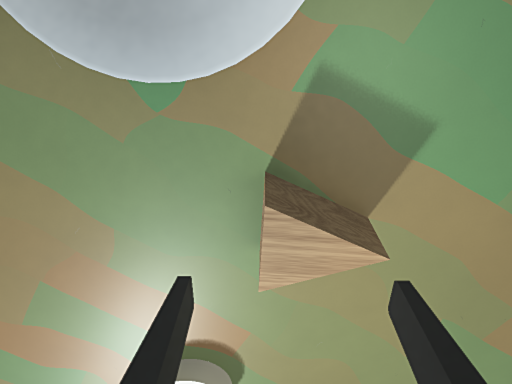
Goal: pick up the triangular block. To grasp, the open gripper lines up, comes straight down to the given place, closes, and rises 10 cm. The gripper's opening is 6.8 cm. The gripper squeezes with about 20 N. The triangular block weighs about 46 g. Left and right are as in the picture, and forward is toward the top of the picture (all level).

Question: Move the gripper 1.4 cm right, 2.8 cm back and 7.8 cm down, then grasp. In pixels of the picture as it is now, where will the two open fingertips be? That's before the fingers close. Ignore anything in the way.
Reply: (246, 233) and (361, 235)

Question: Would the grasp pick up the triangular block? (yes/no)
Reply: no
